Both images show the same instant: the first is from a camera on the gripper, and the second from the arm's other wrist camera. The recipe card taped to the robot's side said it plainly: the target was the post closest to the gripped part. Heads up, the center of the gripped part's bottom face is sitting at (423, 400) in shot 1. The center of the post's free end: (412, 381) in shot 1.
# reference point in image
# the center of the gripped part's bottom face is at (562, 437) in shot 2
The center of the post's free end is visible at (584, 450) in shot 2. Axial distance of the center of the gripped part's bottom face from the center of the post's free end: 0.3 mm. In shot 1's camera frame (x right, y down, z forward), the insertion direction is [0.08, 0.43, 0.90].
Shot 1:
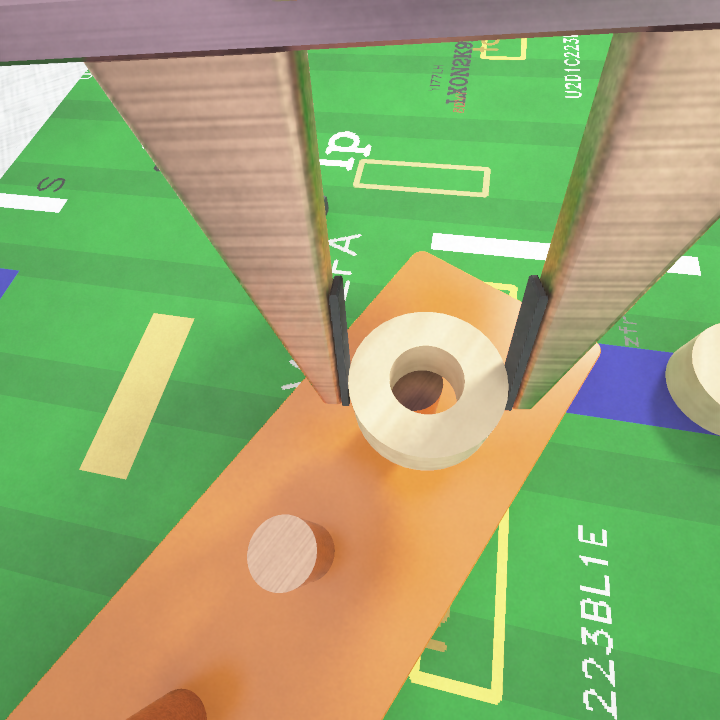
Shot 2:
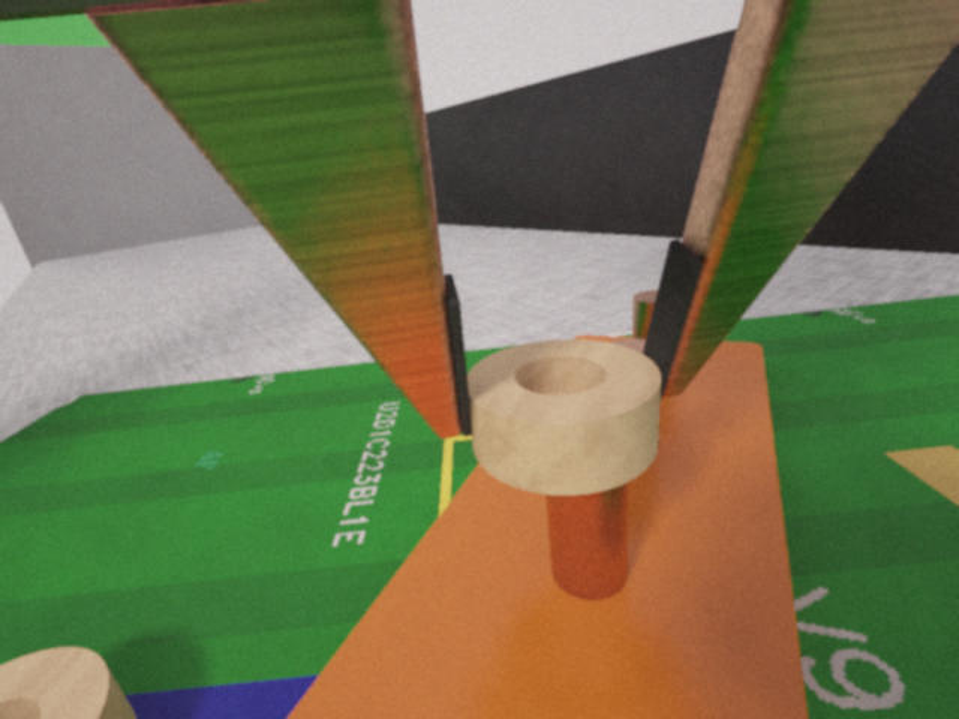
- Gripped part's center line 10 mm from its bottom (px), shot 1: (425, 384)
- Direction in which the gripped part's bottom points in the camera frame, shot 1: [0.08, 0.44, 0.90]
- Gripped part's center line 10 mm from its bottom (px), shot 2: (560, 391)
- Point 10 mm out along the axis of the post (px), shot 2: (583, 402)
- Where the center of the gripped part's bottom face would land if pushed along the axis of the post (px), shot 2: (562, 439)
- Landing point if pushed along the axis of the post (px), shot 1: (422, 400)
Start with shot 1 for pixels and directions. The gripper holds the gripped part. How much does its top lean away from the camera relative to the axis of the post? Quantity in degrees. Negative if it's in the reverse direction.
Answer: 1
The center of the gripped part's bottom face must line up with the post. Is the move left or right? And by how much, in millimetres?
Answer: Left, 3.2 mm
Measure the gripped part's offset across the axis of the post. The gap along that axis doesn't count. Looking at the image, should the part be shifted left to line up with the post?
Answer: Yes
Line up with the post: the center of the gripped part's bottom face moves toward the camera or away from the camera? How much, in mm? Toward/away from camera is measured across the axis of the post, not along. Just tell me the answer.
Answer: Away, 4.6 mm
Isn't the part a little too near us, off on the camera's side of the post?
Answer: Yes
